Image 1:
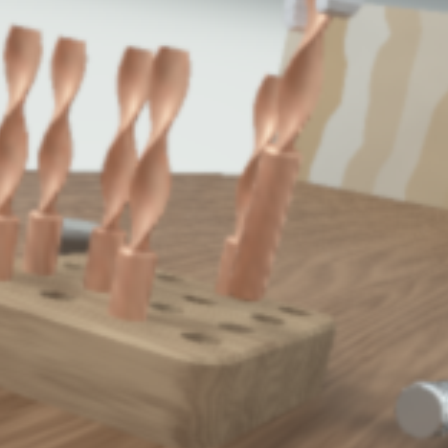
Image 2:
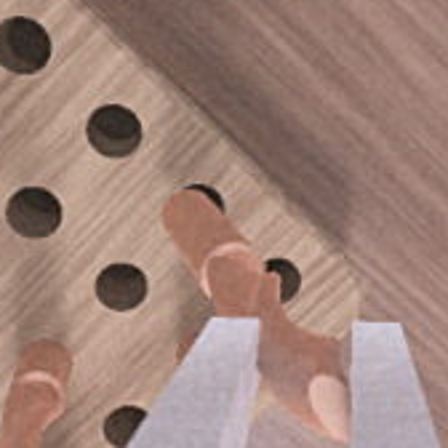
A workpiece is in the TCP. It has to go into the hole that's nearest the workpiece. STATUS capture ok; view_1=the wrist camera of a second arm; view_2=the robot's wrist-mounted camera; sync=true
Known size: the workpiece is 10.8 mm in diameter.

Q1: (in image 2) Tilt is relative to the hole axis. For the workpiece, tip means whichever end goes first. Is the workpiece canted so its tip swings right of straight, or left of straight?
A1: Left
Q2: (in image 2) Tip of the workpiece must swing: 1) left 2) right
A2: 2
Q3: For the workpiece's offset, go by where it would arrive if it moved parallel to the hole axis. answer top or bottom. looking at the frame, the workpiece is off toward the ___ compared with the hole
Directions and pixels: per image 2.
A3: top
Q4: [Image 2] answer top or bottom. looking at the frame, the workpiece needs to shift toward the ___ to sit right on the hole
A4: bottom
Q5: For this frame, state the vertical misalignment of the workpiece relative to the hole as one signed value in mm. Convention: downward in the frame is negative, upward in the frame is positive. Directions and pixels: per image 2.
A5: +1.2 mm
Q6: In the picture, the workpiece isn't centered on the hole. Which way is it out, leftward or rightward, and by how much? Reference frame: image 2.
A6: Leftward, 2.7 mm
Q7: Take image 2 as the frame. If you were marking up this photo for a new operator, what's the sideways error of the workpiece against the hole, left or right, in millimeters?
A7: Left, 2.7 mm
